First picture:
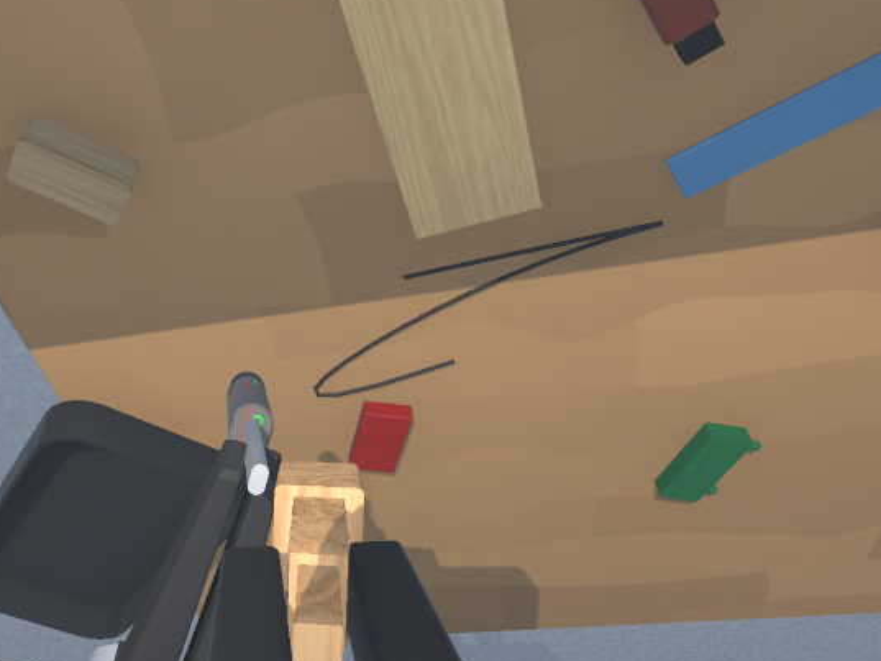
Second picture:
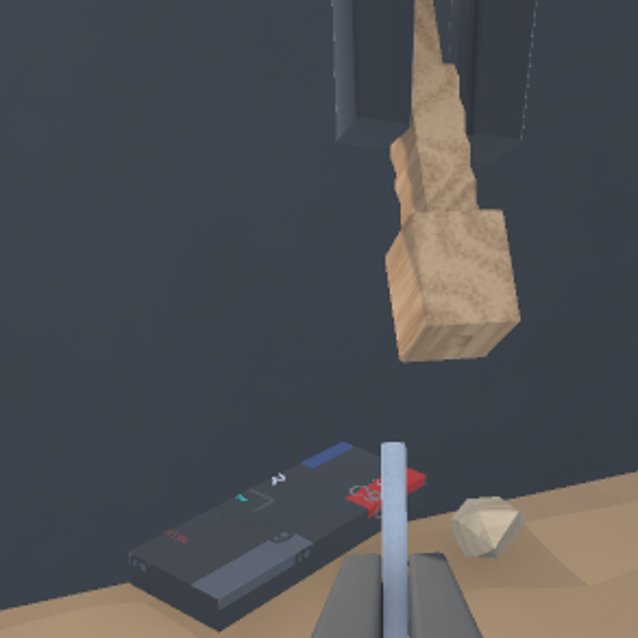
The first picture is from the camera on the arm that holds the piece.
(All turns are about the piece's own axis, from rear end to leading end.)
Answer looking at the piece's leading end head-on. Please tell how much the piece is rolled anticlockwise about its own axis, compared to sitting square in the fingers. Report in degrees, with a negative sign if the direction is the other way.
4

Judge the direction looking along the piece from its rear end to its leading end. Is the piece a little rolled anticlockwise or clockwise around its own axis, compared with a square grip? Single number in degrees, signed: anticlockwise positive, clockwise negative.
-4
